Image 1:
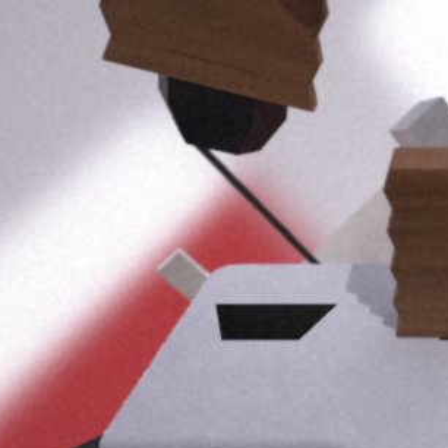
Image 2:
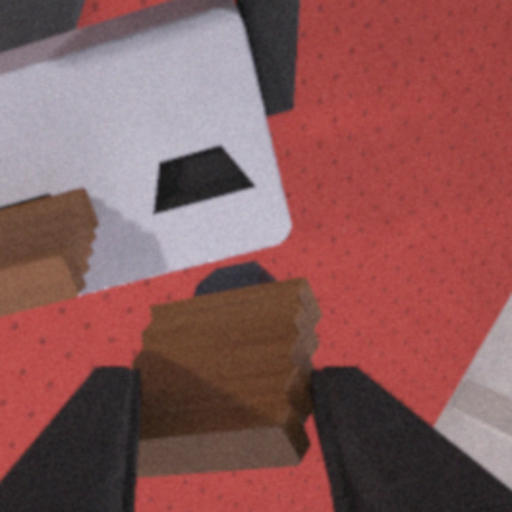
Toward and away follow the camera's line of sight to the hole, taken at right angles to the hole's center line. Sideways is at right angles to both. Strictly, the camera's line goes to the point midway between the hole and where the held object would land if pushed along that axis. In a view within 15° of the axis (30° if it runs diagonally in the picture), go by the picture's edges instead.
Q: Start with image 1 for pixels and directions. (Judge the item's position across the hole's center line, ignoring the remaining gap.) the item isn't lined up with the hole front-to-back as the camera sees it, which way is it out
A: back, away from the camera

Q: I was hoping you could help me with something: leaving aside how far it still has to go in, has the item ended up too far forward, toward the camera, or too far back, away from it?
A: back

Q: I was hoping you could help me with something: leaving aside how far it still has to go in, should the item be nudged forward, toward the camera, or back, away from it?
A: forward

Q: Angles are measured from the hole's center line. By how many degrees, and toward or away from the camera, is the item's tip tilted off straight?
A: 2 degrees, toward the camera.

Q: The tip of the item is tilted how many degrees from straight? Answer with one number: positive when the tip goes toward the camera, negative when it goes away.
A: +2°

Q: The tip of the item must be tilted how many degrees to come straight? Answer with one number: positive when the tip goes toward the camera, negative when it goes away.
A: -2°

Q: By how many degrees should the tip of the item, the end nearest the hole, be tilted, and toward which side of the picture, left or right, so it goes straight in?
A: 17° to the right
